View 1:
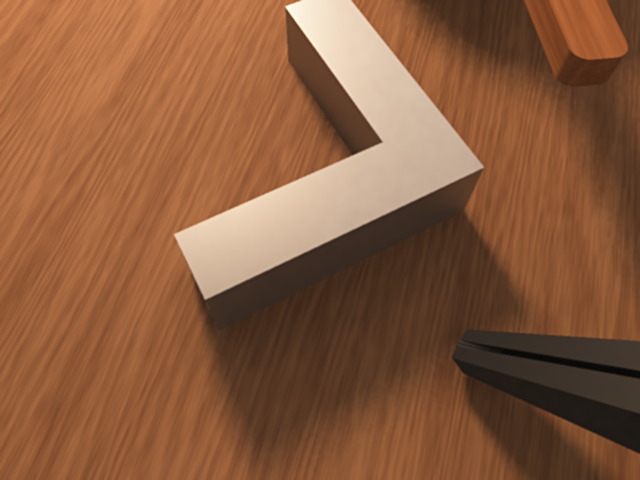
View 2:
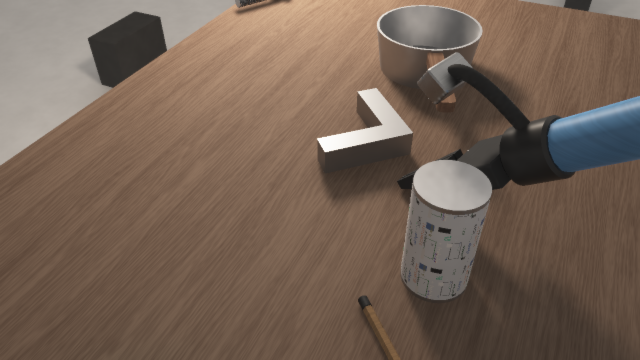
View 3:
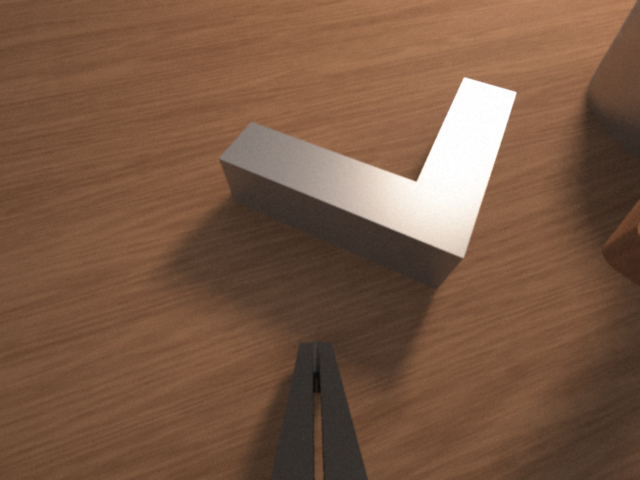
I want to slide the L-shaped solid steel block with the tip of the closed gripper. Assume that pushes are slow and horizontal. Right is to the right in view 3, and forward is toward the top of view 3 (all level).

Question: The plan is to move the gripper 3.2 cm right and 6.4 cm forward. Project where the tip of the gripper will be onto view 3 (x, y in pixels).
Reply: (378, 222)

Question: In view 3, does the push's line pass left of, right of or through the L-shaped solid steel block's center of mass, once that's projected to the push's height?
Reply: Through it

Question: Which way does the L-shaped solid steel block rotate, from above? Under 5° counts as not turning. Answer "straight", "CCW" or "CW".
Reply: straight
